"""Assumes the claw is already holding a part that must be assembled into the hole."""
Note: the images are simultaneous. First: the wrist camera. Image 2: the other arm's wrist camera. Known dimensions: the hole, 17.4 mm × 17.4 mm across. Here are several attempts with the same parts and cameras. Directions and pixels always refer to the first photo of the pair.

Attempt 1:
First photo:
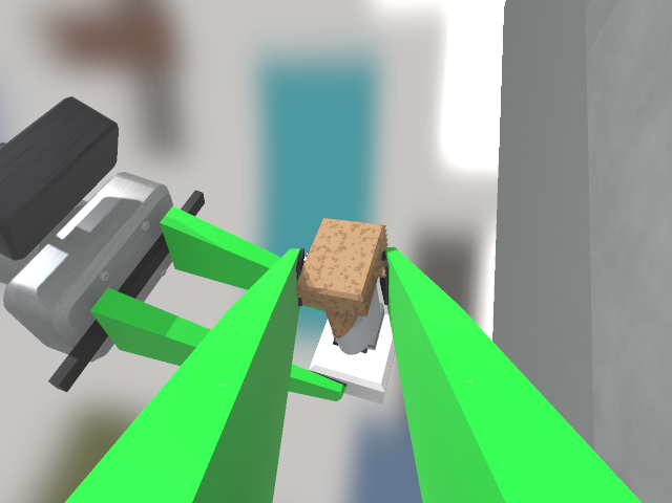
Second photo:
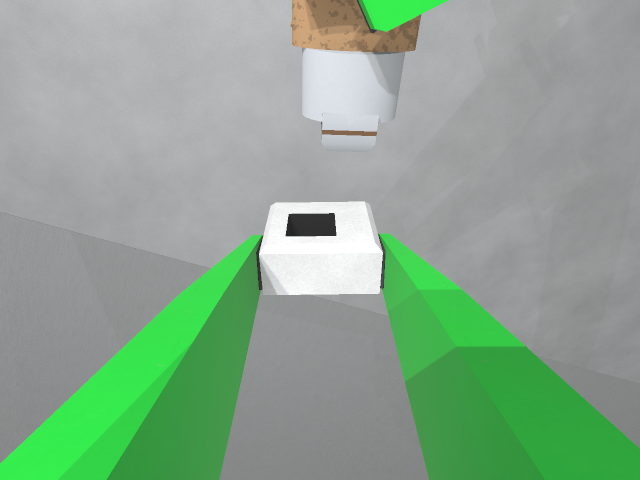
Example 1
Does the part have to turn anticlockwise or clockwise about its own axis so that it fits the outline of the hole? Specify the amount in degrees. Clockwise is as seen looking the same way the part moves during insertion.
0°
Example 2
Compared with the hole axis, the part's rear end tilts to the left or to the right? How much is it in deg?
8° left
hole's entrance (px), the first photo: (354, 333)
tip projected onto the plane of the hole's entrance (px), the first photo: (360, 359)
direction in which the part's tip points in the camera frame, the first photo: [0.17, 0.62, 0.77]

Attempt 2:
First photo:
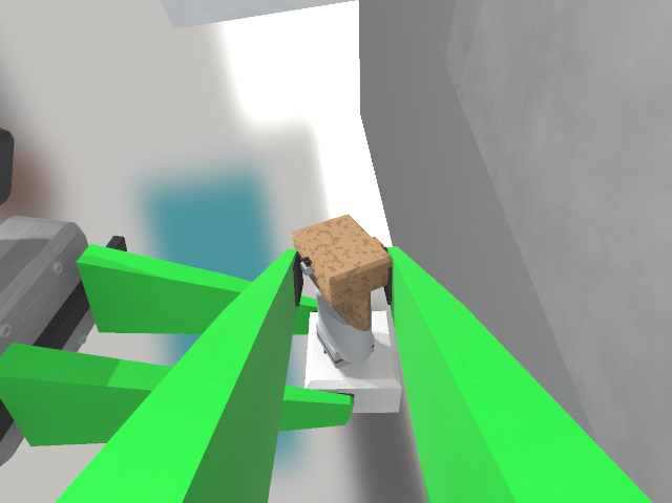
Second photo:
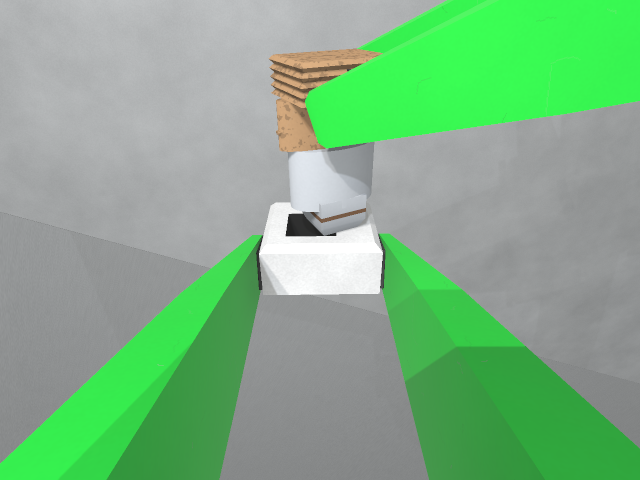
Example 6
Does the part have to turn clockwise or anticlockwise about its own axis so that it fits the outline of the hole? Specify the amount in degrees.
26° clockwise
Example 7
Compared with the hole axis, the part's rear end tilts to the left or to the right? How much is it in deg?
1° left
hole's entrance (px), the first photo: (344, 336)
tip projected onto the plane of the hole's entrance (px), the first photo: (345, 350)
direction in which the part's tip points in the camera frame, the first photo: [0.05, 0.79, 0.61]

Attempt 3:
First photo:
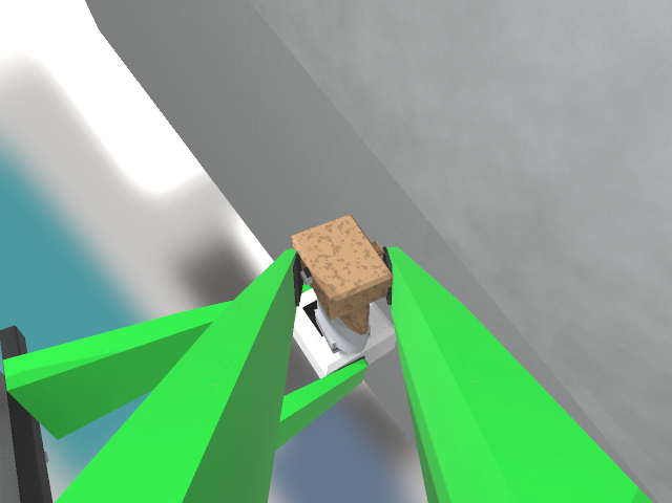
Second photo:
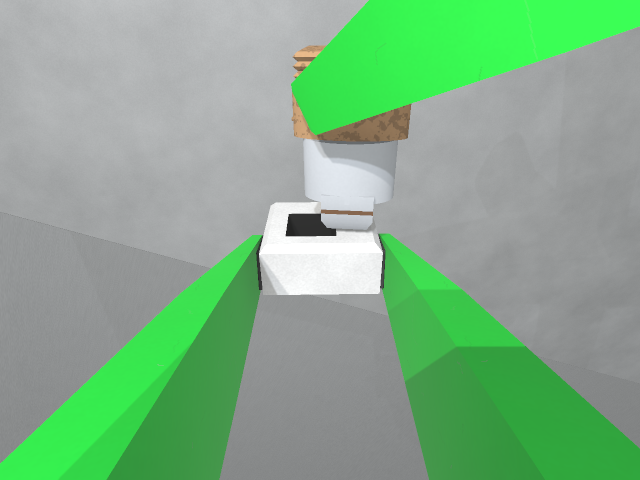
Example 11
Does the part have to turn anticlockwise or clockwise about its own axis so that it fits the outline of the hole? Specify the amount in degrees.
7° anticlockwise
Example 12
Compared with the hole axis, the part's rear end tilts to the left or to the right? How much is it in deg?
0°
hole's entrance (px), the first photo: (328, 312)
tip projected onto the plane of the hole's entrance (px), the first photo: (342, 335)
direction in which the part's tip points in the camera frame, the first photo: [0.02, 0.63, 0.78]

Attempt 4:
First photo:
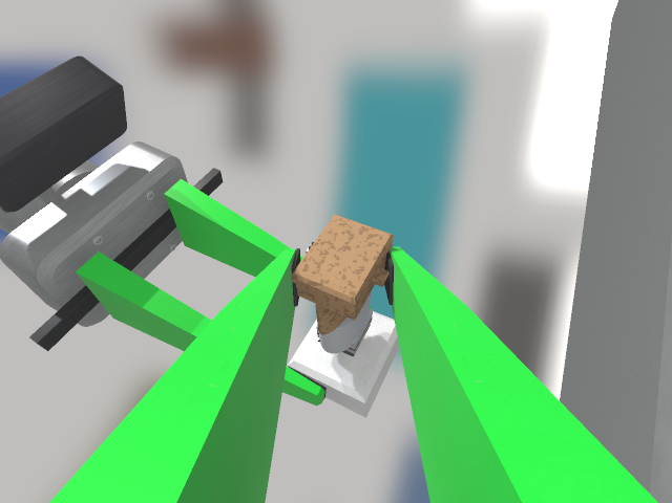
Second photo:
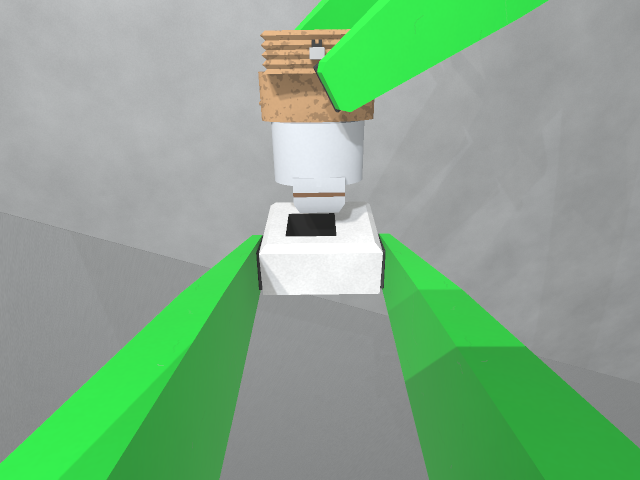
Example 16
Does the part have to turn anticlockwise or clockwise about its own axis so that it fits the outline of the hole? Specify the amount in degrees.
1° clockwise
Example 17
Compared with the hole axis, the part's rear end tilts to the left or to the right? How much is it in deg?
3° right
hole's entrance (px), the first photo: (344, 332)
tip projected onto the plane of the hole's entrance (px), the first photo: (346, 340)
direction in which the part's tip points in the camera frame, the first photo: [0.02, 0.63, 0.78]
